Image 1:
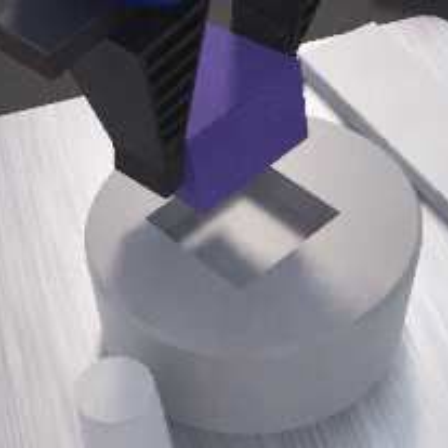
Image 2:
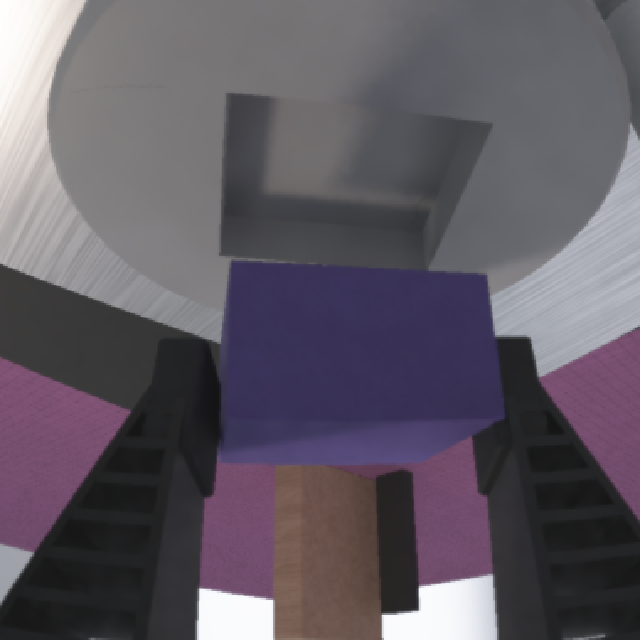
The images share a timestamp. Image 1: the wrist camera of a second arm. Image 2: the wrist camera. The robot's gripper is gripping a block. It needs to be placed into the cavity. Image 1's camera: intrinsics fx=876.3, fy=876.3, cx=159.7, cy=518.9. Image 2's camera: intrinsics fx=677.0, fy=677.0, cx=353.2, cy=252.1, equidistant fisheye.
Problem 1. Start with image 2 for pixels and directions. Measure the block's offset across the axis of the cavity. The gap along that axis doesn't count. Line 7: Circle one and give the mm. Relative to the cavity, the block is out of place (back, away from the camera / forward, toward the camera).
Back, away from the camera, 10.4 mm
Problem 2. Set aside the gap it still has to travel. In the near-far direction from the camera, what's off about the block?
It's too far from the camera.
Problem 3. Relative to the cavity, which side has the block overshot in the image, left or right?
Left
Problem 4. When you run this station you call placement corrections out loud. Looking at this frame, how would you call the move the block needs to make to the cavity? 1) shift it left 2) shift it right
2
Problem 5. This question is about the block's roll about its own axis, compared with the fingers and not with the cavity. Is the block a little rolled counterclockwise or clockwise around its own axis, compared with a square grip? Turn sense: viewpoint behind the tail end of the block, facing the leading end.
clockwise
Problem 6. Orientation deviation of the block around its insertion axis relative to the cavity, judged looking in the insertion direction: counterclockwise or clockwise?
clockwise
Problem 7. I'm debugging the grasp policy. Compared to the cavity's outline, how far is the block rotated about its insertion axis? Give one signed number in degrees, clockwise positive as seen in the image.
2°
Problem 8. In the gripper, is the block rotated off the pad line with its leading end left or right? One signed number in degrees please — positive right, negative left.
-2
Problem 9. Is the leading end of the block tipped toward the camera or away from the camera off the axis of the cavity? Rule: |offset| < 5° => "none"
toward
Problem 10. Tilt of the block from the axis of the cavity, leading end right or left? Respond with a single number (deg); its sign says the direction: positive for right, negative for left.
-1
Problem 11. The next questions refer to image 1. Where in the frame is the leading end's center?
[212, 151]
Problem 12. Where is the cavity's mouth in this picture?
[241, 215]
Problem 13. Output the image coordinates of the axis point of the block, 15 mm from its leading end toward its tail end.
[201, 101]
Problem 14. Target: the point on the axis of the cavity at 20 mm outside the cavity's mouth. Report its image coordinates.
[241, 157]
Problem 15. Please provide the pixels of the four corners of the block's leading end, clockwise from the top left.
[121, 165], [219, 95], [309, 138], [204, 215]
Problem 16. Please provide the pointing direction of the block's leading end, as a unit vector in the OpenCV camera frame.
[0.23, 0.53, 0.81]
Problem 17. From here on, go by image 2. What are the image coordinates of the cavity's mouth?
[341, 195]
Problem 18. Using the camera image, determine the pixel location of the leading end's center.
[338, 314]
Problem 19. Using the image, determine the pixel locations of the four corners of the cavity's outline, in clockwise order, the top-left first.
[226, 92], [493, 123], [426, 272], [219, 255]
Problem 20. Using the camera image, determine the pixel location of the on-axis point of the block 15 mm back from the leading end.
[341, 403]
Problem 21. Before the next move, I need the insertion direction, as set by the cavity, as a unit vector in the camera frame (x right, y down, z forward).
[-0.03, -0.81, 0.59]
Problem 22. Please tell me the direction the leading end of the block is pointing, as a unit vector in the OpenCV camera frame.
[-0.05, -0.89, 0.45]
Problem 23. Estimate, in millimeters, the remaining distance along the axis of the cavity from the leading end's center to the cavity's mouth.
16.6 mm
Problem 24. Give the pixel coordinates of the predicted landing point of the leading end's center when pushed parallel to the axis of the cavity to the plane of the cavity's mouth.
[336, 234]
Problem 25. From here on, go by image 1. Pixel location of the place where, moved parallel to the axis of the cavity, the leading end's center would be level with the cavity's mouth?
[214, 199]
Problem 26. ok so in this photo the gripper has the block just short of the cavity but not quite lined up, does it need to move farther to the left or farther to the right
farther to the right
